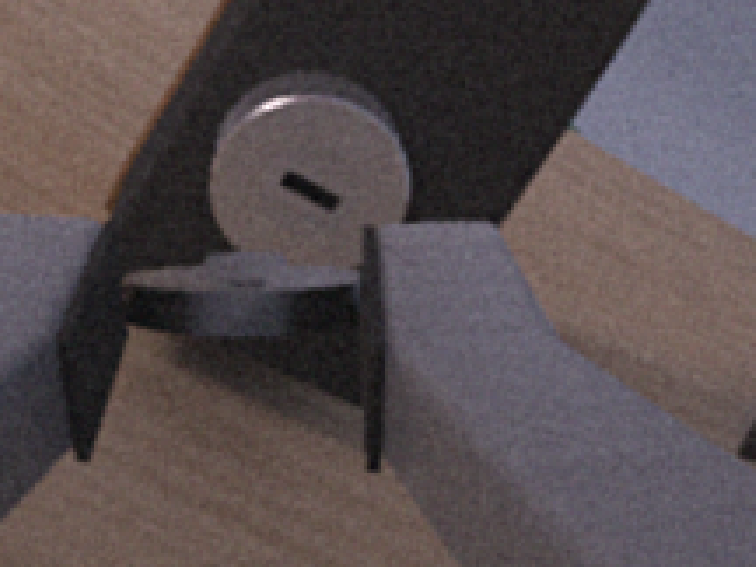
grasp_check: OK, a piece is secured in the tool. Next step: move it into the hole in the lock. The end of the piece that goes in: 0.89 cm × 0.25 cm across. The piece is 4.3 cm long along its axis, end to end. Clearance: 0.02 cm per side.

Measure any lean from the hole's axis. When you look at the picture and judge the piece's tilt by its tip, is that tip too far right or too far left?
The tip is too far left.

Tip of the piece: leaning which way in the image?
Left

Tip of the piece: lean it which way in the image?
Right

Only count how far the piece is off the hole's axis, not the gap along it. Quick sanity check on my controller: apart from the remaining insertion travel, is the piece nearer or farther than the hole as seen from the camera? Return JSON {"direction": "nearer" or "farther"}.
{"direction": "nearer"}

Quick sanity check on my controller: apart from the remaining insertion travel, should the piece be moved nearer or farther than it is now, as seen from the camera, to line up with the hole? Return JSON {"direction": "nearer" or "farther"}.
{"direction": "farther"}

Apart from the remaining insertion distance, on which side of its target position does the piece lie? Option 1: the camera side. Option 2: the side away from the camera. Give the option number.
1

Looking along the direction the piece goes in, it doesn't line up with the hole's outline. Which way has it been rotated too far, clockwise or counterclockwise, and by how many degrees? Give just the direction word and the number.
counterclockwise 32

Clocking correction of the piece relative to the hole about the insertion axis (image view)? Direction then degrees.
CW 32 deg

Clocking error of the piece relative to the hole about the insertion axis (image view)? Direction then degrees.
CCW 32 deg

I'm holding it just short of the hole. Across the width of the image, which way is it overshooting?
To the left.

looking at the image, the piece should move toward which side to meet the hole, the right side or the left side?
the right side

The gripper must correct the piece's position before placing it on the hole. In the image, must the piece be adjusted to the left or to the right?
To the right

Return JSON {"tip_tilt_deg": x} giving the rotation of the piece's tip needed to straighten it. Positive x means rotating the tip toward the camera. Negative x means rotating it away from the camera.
{"tip_tilt_deg": 22}
